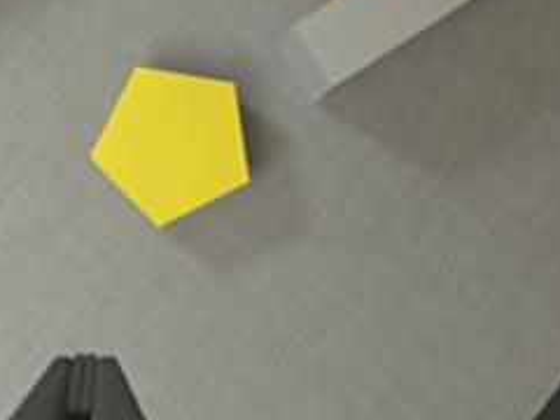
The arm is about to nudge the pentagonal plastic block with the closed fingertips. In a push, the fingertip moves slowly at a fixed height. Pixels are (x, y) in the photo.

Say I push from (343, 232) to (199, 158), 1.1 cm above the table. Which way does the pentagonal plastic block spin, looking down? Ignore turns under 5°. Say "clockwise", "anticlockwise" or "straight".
straight
